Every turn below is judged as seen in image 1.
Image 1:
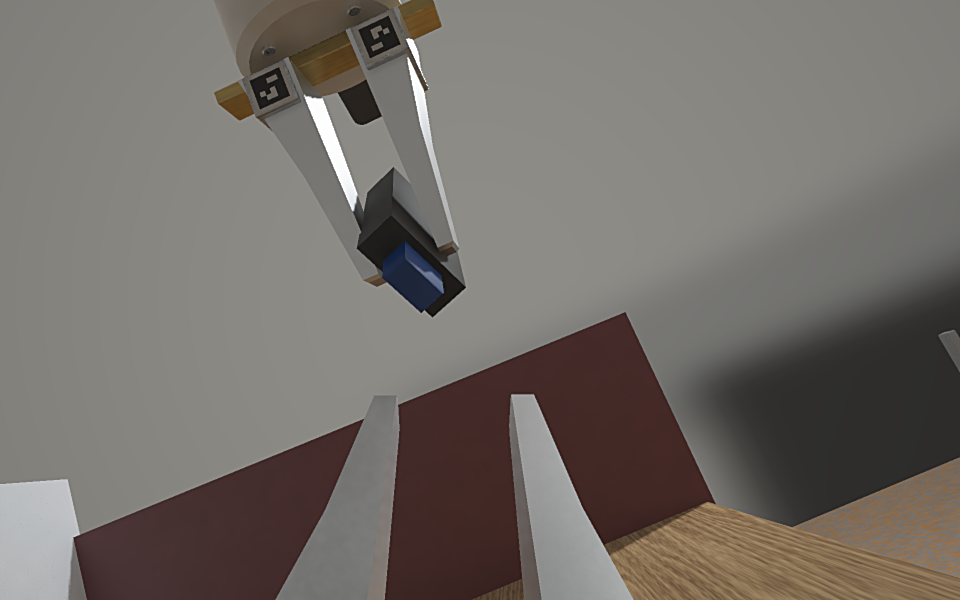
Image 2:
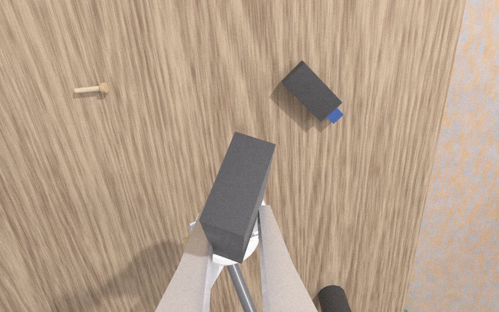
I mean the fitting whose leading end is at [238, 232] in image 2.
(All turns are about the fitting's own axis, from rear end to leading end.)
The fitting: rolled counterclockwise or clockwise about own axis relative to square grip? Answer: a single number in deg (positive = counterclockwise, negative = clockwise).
20
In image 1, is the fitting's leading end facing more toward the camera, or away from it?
Toward
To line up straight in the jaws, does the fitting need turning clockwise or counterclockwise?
Clockwise
